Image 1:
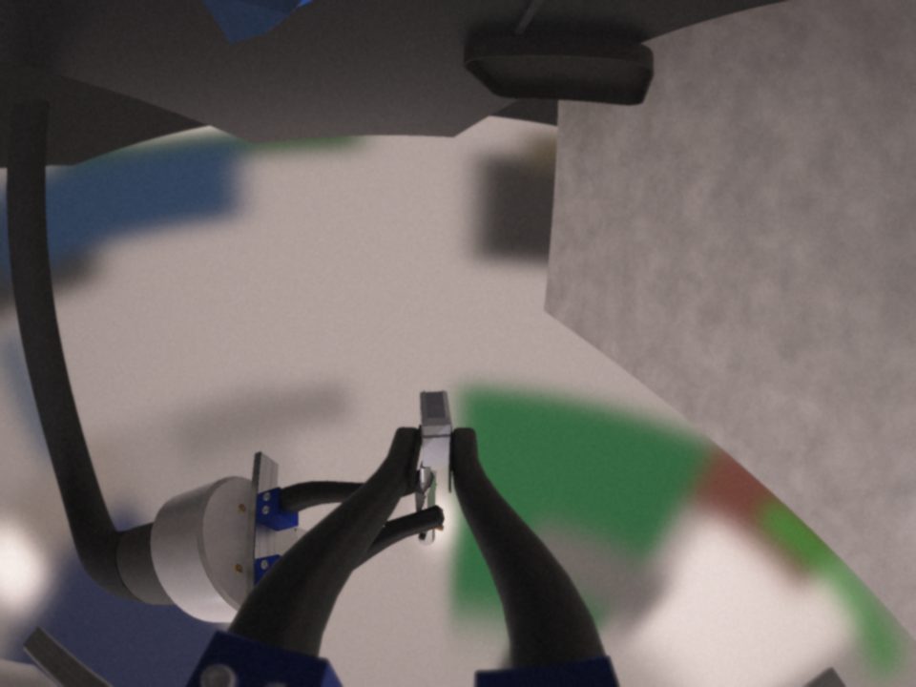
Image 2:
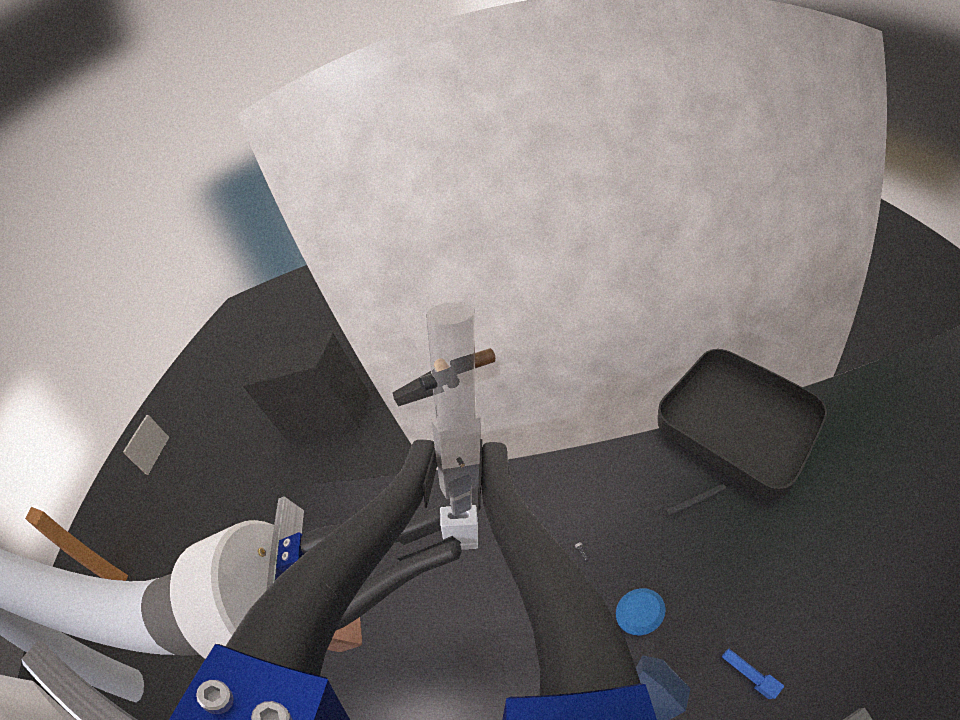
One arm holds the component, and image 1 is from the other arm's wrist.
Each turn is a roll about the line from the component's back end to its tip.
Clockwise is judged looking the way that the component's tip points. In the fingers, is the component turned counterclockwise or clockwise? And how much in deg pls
counterclockwise, 29.8°
